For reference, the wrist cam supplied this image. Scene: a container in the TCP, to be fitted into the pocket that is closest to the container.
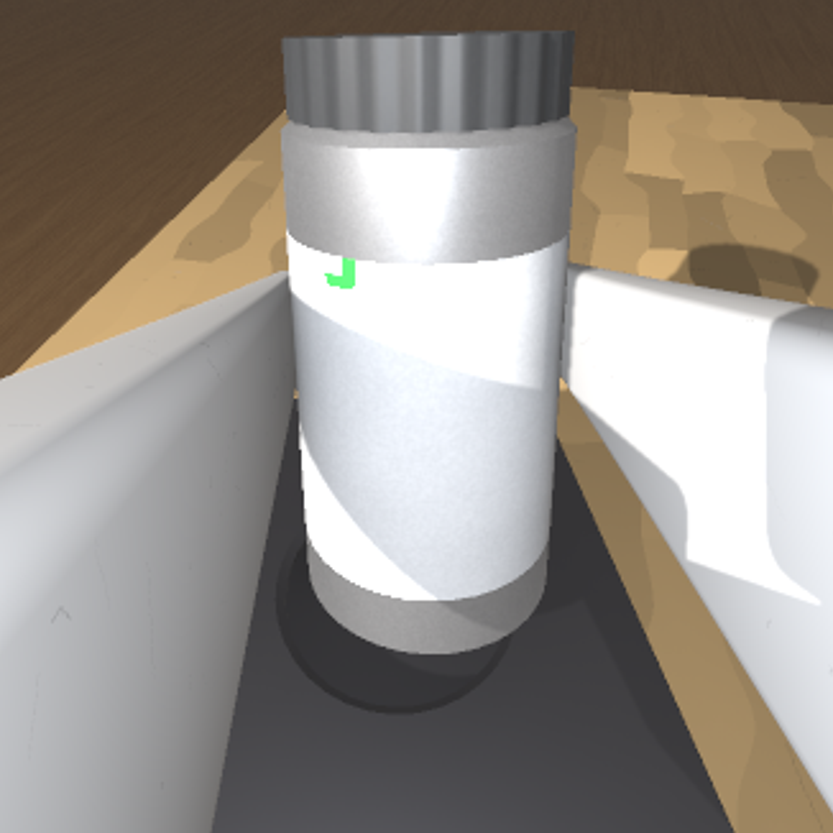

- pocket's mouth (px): (396, 584)
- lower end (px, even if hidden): (426, 564)
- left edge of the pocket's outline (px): (285, 581)
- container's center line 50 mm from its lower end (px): (426, 335)
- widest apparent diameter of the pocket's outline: 224 px
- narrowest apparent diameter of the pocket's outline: 209 px
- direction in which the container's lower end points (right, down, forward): [0.02, 0.95, 0.32]
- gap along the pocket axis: 15.6 mm
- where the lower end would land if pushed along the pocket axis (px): (425, 607)
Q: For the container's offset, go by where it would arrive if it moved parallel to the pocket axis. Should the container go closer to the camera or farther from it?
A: Farther
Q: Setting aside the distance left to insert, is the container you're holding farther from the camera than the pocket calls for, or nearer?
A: Nearer
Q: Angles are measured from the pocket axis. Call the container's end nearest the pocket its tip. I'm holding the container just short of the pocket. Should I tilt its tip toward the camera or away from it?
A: Away from the camera.
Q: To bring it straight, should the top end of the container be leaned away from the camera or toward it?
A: Lean it 15.4 degrees toward the camera.
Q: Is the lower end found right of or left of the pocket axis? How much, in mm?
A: right, 6.3 mm
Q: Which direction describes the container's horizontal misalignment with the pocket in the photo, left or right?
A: Right
